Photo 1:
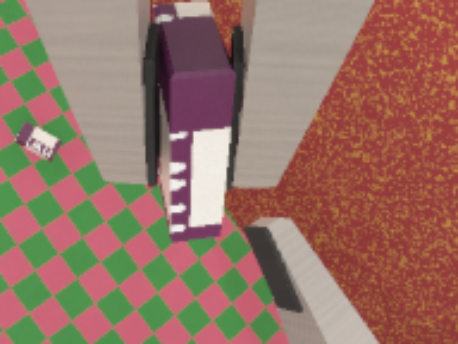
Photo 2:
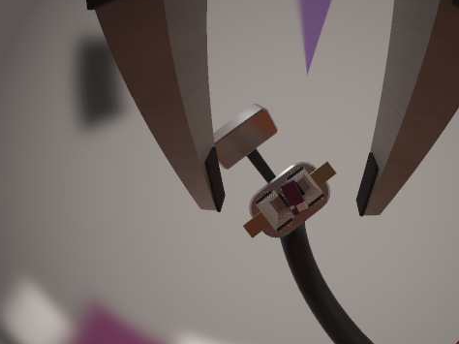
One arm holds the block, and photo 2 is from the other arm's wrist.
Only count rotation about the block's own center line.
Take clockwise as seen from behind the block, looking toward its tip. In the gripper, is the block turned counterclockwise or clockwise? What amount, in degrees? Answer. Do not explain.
counterclockwise, 12 degrees
